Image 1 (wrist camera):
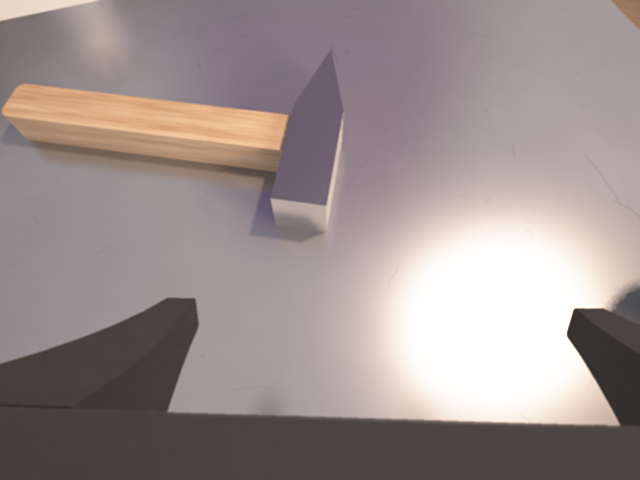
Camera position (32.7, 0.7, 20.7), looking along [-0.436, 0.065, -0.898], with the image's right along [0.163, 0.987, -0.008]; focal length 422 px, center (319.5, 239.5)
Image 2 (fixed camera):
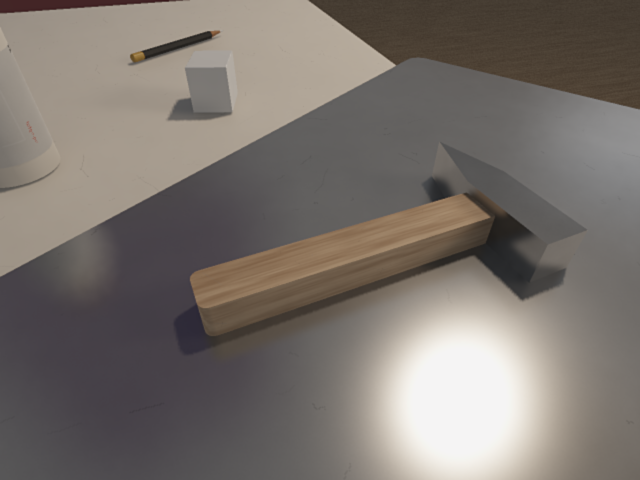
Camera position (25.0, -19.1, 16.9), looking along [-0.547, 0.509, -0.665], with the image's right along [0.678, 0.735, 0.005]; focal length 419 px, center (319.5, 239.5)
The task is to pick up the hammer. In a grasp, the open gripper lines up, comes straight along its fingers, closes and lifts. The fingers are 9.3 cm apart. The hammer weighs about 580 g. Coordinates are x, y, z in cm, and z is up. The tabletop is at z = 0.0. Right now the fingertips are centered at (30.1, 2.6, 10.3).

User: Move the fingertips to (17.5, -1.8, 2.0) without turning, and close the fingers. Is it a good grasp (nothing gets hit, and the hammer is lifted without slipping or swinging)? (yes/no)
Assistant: no

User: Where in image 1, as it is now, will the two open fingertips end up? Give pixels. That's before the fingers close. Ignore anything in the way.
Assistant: (148, 149) and (317, 152)
